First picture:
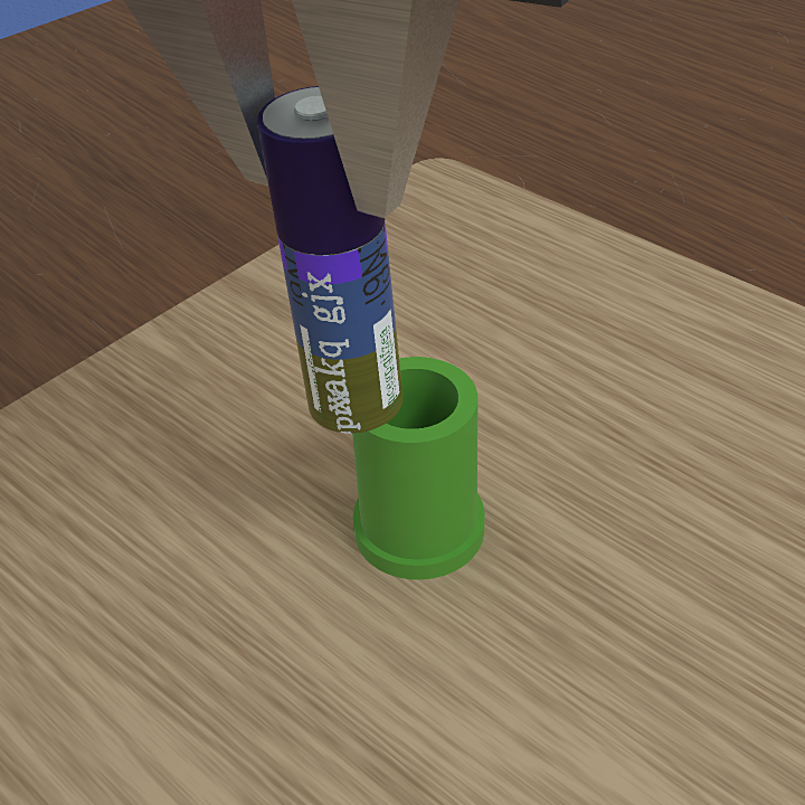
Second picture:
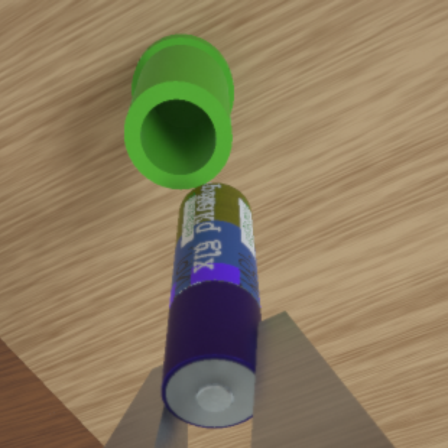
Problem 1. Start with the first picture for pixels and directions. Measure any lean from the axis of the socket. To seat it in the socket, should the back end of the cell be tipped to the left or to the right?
right
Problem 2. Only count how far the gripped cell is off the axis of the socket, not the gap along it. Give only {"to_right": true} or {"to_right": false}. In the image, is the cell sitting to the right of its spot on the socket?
{"to_right": false}
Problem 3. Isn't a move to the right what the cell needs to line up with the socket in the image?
Yes
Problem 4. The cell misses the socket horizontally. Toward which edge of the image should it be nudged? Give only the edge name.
right
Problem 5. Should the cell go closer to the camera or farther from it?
Farther
